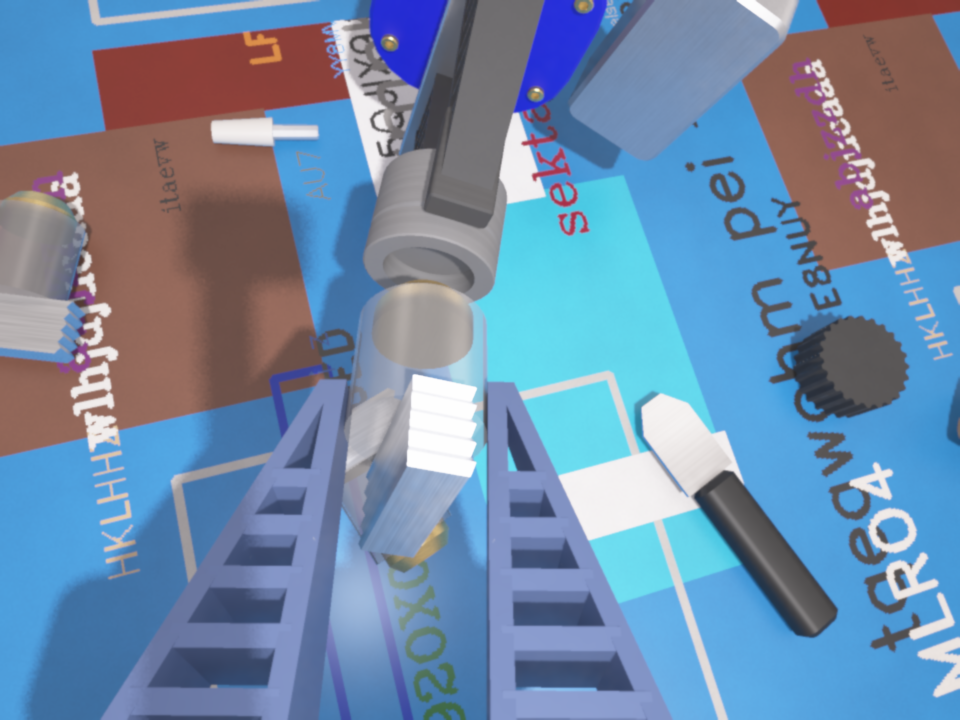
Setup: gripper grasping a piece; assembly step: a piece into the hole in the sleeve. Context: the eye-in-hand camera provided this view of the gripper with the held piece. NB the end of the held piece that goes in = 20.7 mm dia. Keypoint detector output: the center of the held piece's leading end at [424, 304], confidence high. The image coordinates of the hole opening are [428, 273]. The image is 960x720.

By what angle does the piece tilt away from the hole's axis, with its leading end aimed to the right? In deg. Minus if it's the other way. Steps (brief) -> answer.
Leading end at [424, 304]
30 mm back along its center line: [416, 424]
If it were straight, that would be at [398, 438]
The difference has a component of 15.0 px to the right
At about 5.27 px/mm, that's 15.0 / 5.27 = 2.8 mm
Its rear end leans asin(2.8 / 30) = 5° that way, so its leading end points to the left
So: -5

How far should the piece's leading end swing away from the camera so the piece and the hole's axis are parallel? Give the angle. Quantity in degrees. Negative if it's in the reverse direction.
-14

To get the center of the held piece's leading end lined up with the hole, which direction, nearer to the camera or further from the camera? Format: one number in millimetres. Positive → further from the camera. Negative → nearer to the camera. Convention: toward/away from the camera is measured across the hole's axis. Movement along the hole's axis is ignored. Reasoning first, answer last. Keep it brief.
Leading end at [424, 304], hole at [428, 273]
Gap along the axis ≈ 11.4 mm
Pushed straight in, it lands at [433, 259]
Its miss has a component of 14.8 px nearer to the camera
Scale that way ≈ 2.34 px/mm
Offset = 14.8 / 2.34 = 6.3 mm
So: 6.3

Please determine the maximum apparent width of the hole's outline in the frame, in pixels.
93

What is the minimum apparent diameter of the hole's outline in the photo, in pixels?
47

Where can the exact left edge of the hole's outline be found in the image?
[382, 264]

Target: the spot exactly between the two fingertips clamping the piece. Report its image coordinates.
[418, 395]

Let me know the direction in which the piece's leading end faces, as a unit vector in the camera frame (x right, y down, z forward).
[0.00, -0.79, 0.62]

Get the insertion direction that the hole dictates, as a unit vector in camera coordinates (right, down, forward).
[0.14, -0.90, 0.41]

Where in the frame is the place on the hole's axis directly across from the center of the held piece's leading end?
[419, 317]
